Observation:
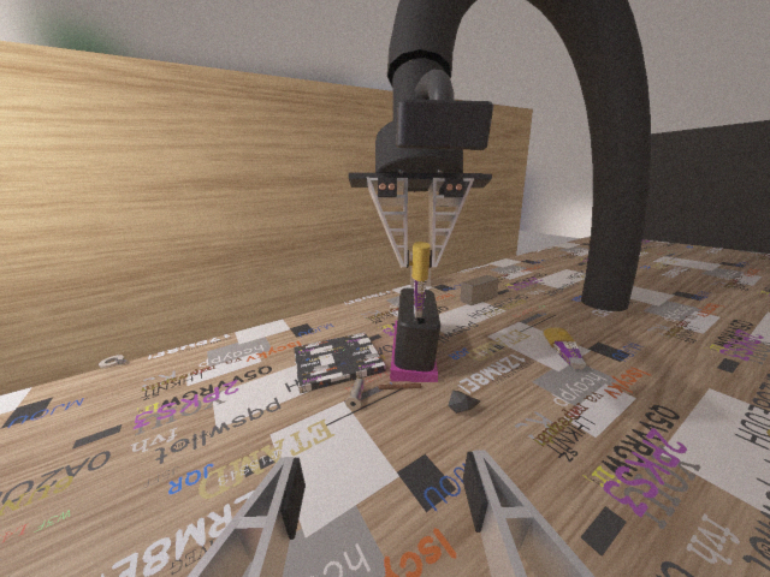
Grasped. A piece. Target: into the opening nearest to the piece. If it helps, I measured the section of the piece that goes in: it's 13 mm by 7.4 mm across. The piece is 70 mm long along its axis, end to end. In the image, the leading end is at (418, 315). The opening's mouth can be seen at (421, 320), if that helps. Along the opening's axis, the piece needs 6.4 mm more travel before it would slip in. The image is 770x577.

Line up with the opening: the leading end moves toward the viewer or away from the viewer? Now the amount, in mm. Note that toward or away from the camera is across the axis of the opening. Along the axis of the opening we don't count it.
Can't tell exactly from this view: probably between 3 mm toward and 8 mm away. I'd look again from closer, or from another side.
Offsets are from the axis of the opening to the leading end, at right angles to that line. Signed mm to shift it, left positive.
-4 mm
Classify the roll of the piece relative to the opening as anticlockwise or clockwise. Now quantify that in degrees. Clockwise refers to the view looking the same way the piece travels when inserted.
Can't tell exactly from this view: somewhere between 15° clockwise and 28° anticlockwise. A closer look or another angle would help.
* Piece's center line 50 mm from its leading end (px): (420, 266)
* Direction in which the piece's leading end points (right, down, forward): [-0.01, 0.94, 0.35]
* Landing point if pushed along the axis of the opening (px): (417, 320)
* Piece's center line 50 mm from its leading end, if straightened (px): (424, 266)
